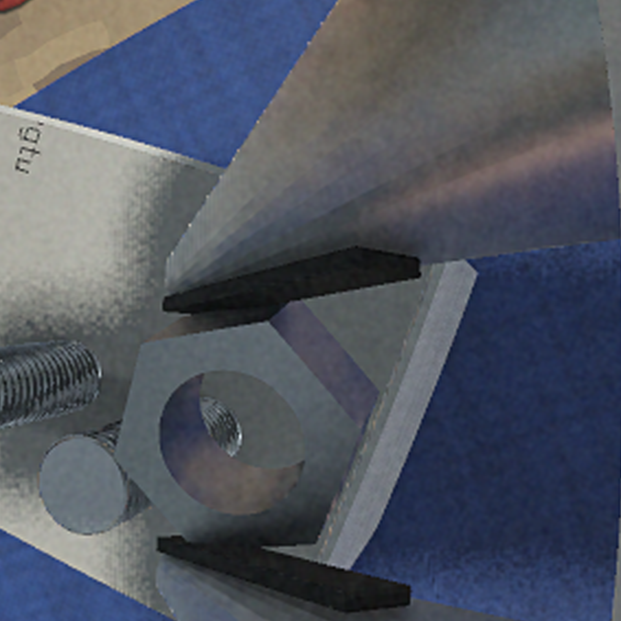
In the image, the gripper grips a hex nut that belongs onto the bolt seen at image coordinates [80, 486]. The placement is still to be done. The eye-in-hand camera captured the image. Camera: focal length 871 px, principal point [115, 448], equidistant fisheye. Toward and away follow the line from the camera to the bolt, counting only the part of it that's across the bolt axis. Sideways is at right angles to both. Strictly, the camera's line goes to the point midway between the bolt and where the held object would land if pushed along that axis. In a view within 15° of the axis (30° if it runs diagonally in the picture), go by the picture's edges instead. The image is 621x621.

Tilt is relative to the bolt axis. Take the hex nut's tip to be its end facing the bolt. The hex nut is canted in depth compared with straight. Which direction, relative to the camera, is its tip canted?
Toward the camera
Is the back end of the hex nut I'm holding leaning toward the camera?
No.
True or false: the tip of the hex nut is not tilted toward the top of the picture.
False
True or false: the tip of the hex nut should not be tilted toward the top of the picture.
True
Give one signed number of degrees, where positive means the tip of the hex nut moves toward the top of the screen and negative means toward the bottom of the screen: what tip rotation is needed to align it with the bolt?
-11.1
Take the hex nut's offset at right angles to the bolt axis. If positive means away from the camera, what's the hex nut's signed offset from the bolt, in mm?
-21.6 mm
